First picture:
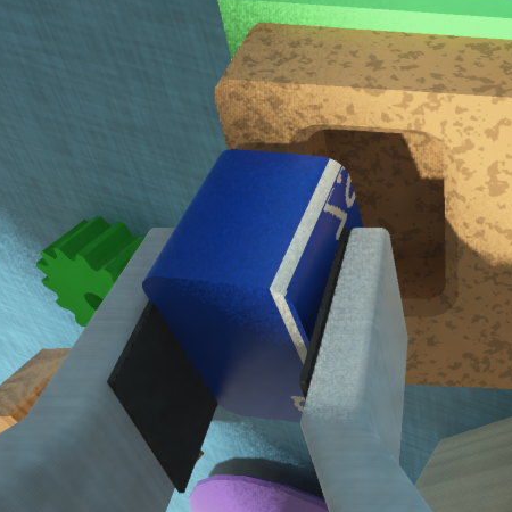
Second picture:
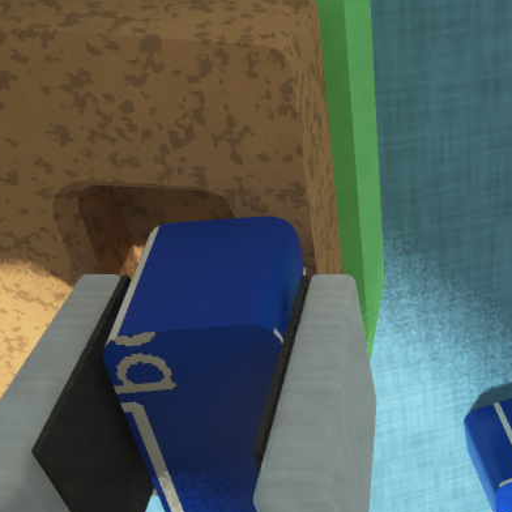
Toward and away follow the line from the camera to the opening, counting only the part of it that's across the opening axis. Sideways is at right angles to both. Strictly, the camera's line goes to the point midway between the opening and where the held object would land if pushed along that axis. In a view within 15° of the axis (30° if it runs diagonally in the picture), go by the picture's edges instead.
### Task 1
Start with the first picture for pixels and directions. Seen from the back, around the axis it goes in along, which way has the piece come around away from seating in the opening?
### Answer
Counterclockwise

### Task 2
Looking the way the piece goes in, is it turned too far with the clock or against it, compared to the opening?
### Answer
Against it

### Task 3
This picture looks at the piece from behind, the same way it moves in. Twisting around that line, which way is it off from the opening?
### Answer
Counterclockwise.

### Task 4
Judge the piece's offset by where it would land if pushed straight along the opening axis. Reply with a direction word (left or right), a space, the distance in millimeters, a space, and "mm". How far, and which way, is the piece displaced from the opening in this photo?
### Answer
left 9.2 mm

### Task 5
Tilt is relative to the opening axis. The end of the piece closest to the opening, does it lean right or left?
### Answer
It leans right.

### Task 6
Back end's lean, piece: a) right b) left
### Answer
b

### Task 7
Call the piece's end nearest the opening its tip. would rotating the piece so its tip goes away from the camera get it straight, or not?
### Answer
yes

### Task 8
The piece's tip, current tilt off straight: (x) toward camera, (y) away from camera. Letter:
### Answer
x
